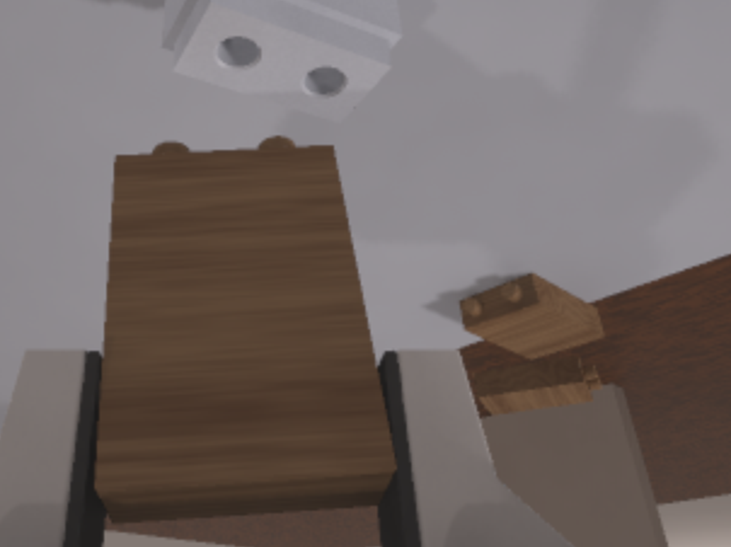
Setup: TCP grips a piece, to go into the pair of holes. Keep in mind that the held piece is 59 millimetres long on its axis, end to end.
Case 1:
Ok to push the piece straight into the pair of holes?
Not yet. Swing the piece's tail end 3.8° left and 5.8° to the far side, pivoting on its tip. Twist it 24.9° clockwise, as seen from its tail end. Move the piece 0.0106 m right. Then push it straight in.

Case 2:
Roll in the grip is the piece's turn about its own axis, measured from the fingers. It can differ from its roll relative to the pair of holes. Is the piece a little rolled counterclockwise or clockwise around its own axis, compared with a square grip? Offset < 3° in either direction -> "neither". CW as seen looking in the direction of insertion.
neither
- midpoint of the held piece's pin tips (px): [223, 149]
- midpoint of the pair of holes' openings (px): [281, 68]
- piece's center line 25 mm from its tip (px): [231, 270]
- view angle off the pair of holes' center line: 46.8°
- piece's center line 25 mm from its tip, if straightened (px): [221, 278]
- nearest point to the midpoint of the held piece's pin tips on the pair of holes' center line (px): [285, 148]
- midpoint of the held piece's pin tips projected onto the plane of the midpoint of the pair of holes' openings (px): [225, 70]
